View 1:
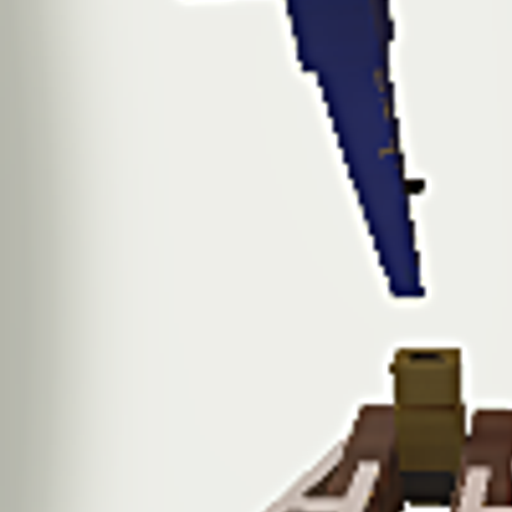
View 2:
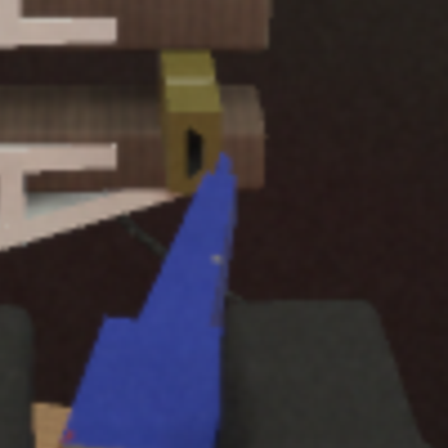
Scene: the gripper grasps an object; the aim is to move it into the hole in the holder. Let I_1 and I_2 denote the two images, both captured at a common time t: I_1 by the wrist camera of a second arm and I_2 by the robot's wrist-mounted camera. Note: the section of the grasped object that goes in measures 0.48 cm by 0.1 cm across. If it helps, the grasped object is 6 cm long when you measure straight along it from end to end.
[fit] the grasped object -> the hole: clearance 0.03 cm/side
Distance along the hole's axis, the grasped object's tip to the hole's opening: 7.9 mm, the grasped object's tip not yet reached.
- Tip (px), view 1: [409, 297]
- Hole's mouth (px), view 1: [425, 357]
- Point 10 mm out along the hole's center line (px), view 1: [420, 290]
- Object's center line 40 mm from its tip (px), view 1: [343, 28]
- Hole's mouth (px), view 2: [194, 153]
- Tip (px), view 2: [225, 175]
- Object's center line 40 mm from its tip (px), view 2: [162, 415]
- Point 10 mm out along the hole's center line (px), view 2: [202, 207]
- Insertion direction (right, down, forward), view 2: [-0.03, -0.32, 0.95]
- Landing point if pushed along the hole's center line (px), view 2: [218, 134]
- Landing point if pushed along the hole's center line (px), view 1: [413, 348]
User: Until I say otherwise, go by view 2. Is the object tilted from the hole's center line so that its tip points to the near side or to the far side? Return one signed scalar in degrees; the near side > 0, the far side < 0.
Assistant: -8
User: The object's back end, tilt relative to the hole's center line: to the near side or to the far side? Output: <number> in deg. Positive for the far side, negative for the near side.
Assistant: -8
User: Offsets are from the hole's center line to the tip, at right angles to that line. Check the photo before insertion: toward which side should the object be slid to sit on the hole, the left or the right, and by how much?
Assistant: The left, 3 mm
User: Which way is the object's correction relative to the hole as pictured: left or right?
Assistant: Left
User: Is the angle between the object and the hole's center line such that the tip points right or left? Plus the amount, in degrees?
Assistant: Right, 10°
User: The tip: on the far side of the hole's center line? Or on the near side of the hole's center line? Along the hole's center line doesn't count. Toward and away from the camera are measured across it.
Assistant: Near side
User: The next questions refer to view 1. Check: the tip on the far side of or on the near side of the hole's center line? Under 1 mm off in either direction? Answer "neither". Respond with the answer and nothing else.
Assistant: Far side
